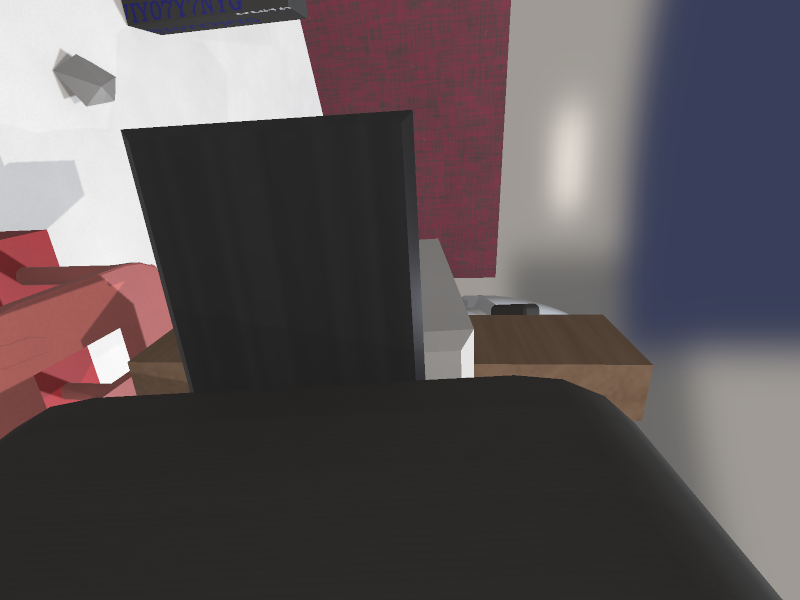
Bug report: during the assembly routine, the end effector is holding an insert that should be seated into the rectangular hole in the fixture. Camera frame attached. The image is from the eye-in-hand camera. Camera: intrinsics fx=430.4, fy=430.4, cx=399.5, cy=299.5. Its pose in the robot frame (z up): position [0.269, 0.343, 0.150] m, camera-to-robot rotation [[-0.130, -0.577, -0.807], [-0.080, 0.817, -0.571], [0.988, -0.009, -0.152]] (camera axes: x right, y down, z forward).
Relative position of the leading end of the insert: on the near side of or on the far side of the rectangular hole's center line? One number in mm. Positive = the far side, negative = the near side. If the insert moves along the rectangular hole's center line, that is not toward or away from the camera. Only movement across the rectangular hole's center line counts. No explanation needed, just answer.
6.7
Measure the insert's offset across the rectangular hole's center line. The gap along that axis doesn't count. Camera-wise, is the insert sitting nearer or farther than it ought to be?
farther
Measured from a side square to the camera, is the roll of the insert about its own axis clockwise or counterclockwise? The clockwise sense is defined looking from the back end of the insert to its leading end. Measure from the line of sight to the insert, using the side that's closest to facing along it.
Counterclockwise
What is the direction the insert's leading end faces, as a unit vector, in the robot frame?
[0.07, 0.05, -1.00]
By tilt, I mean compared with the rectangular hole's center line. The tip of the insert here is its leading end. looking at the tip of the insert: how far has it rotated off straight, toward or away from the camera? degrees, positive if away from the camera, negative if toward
-5°
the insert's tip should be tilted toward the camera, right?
no
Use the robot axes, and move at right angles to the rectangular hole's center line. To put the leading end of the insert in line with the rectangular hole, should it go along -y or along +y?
+y
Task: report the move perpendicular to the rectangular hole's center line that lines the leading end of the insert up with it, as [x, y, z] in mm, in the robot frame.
[4.8, 5.4, 0.0]
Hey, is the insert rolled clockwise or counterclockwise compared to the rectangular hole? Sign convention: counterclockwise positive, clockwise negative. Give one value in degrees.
0
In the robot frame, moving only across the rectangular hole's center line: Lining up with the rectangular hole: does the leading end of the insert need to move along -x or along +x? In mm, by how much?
+x, 4.8 mm
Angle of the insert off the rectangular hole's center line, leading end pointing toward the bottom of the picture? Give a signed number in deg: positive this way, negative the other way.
1
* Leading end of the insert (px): (168, 360)
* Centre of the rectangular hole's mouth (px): (95, 371)
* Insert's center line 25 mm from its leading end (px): (276, 360)
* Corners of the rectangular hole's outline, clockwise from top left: (33, 375), (128, 323), (142, 368), (56, 430)
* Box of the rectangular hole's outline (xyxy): [33, 323, 142, 430]
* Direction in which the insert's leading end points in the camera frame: [-1.00, 0.00, 0.07]
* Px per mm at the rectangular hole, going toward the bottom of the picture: 4.8
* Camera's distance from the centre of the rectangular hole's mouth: 11.4 cm
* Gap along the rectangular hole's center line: 11.8 mm
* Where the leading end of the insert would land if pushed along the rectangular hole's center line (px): (122, 359)
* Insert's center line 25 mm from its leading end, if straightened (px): (272, 361)
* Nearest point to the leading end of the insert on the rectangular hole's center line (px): (145, 372)
